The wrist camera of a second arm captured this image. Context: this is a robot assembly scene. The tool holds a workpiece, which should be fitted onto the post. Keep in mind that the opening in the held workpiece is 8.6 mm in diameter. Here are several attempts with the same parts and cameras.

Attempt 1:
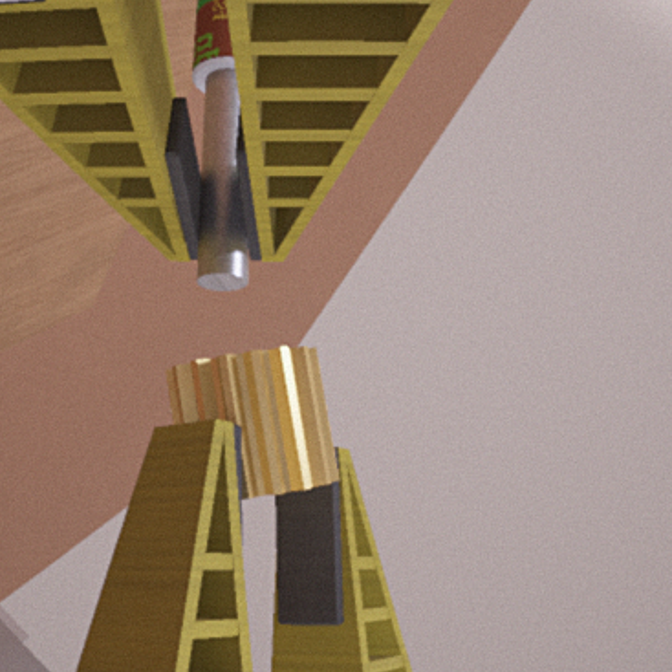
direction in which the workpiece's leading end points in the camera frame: [-0.17, -0.95, 0.26]

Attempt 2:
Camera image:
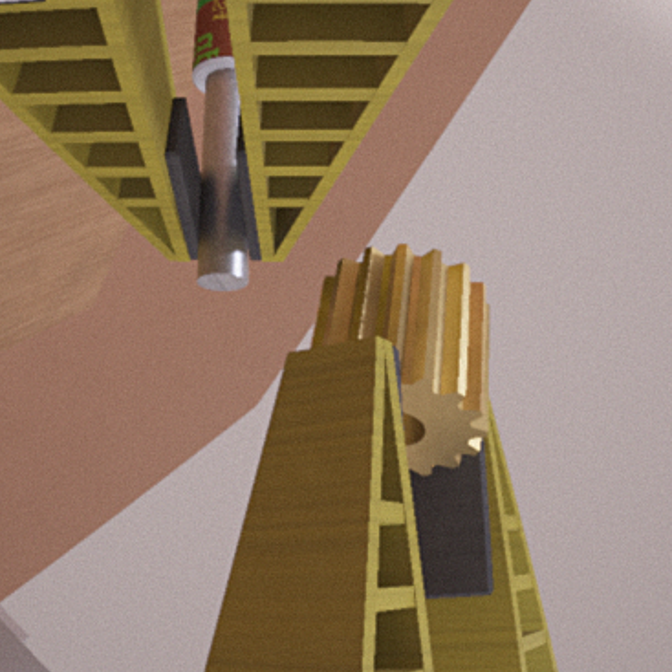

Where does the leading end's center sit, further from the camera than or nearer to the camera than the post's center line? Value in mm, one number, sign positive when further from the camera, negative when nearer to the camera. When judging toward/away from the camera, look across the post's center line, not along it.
-16.1
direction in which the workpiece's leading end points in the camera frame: [0.14, -0.68, 0.72]

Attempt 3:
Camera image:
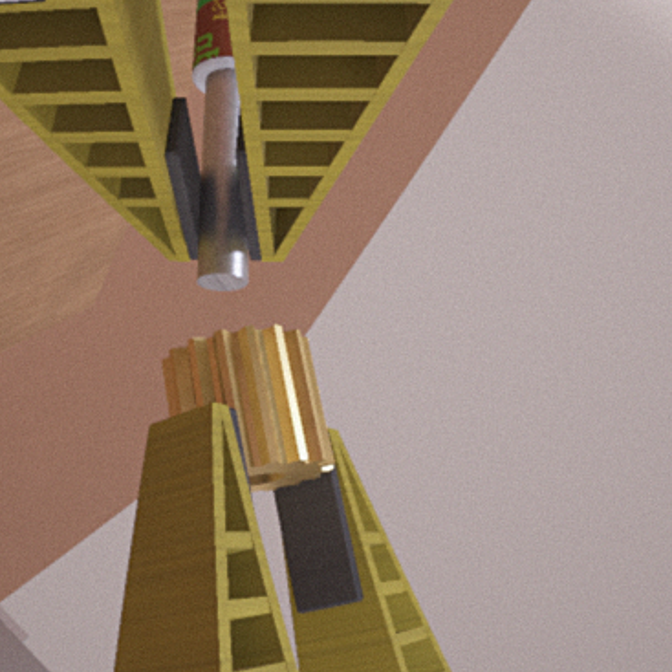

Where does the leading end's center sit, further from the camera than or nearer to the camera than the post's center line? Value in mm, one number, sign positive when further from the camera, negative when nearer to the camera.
2.9
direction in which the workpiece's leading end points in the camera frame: [-0.20, -0.86, 0.46]

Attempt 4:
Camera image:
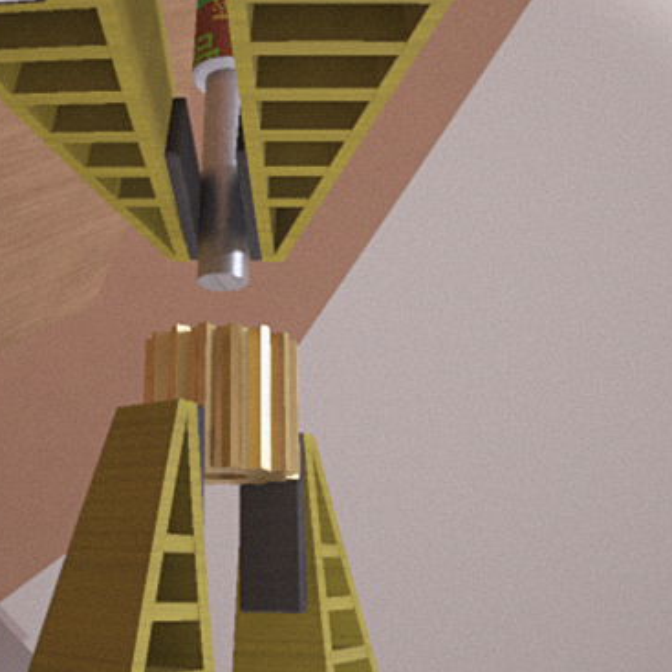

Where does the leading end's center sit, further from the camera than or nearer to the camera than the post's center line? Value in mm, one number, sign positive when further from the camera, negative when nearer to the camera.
0.0
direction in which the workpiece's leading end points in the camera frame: [-0.03, -0.91, 0.42]

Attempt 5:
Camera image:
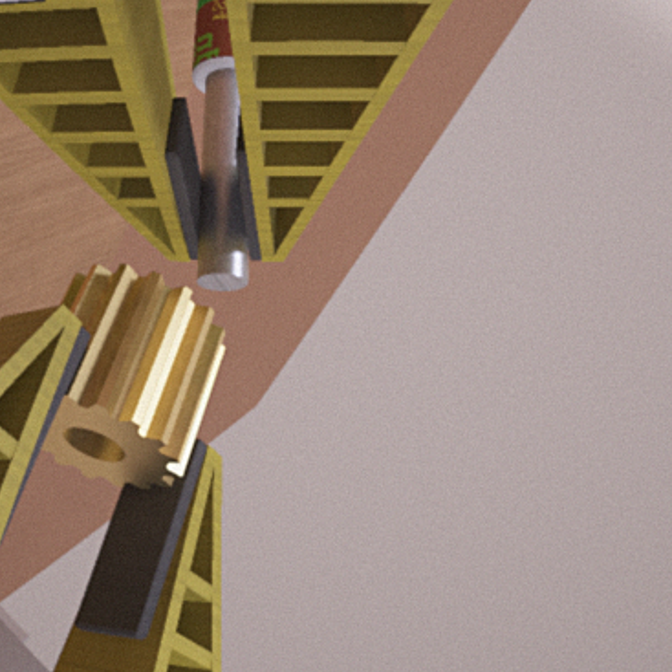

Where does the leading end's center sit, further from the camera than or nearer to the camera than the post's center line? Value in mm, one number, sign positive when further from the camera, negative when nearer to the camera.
-13.2
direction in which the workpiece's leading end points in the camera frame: [0.20, -0.70, 0.68]
